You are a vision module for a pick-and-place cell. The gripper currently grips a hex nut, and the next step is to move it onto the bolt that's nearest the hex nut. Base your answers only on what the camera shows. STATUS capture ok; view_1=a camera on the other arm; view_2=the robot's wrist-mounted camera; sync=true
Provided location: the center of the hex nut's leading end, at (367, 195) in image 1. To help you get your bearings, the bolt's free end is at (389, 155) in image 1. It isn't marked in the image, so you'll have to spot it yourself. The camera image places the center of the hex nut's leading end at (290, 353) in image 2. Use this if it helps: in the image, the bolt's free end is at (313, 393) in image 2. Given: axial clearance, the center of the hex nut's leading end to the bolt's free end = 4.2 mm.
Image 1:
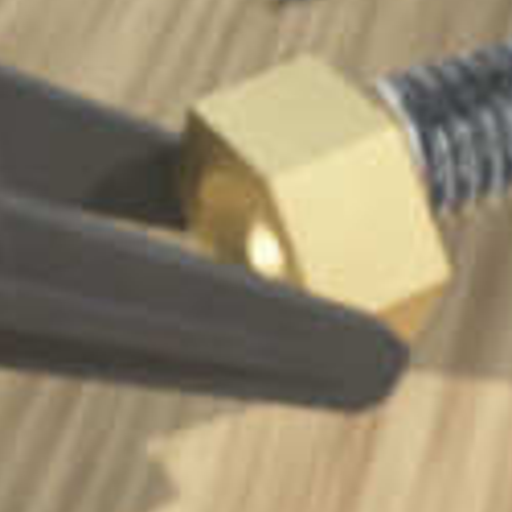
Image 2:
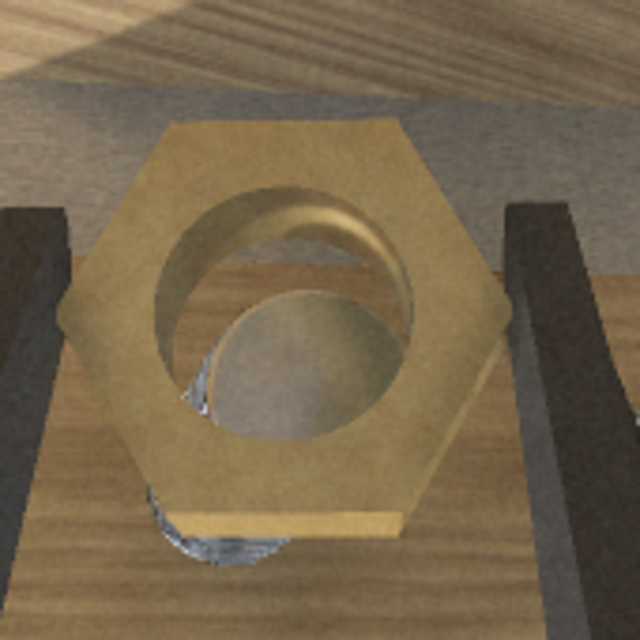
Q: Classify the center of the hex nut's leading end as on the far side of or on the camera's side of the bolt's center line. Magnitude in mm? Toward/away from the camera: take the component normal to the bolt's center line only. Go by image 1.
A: camera's side, 0.4 mm

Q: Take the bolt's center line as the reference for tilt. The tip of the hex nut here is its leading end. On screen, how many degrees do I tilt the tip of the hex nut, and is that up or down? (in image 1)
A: 7°, down

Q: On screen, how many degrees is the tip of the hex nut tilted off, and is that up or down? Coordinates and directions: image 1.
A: 7°, up

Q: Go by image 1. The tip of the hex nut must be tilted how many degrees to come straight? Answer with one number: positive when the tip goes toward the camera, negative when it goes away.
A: +8°
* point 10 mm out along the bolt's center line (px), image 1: (312, 178)
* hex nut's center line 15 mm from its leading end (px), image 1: (259, 244)
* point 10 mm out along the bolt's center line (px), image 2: (332, 373)
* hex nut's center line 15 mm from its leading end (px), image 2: (284, 316)
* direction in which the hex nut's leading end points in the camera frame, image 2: [0.03, 0.27, 0.96]
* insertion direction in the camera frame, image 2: [-0.16, 0.26, 0.95]
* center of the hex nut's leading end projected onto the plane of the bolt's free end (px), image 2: (283, 361)
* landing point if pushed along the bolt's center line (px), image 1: (399, 185)
